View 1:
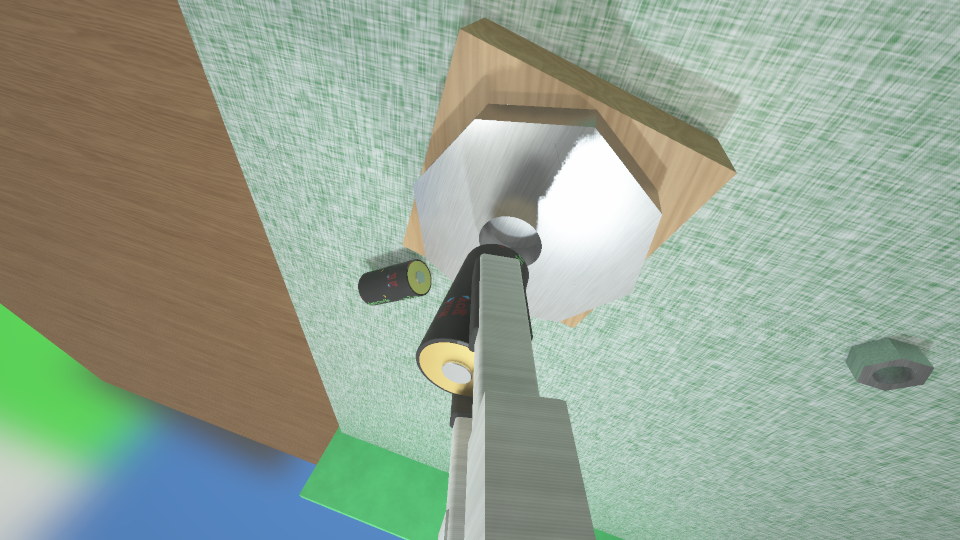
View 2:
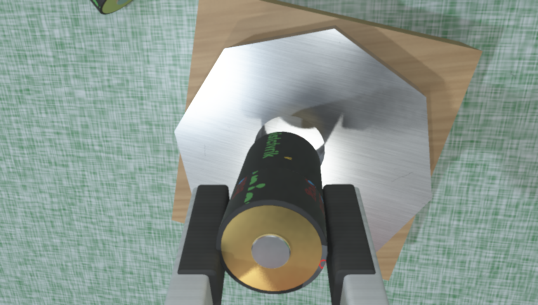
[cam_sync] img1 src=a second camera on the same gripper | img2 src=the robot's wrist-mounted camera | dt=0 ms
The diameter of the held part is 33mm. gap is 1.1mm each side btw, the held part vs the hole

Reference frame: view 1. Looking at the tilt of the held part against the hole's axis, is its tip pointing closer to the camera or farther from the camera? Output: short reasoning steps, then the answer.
Tip at (496, 271)
50 mm back along its center line: (466, 347)
If it were straight, that would be at (465, 354)
The difference has a component of 6.0 px closer to the camera
At about 1.39 px/mm, that's 6.0 / 1.39 = 4.3 mm
Its tail end leans asin(4.3 / 50) = 5° that way, so its tip points farther from the camera
Answer: Farther
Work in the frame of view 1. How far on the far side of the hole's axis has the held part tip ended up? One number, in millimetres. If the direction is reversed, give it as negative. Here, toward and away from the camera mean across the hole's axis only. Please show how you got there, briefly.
View 1: tip at (496, 271), hole at (509, 243)
View 2: tip at (282, 167), hole at (288, 150)
Let g be the gap along the axis, d the offset away from view 1's camera, and s the offset to the right in view 1
s ≈ -1.6 mm
In view 1 it looks 15.1 mm out along the axis: 0.63 g + 0.78 d + 0.01 s = 15.1
In view 2 it looks -0.2 mm across the axis (right is positive): -0.97 d + 0.23 s = -0.2
Solving: g = 24.2 mm, d = -0.2 mm
Answer: -0.2
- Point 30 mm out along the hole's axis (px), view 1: (496, 280)
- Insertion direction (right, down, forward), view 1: [0.28, -0.65, 0.71]
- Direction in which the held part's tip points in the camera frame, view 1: [0.26, -0.58, 0.77]
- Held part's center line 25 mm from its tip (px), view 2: (278, 193)
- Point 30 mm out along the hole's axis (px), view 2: (279, 175)
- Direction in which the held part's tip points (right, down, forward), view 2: [0.09, -0.37, 0.93]
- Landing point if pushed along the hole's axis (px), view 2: (289, 147)
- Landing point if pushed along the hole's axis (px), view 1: (507, 242)
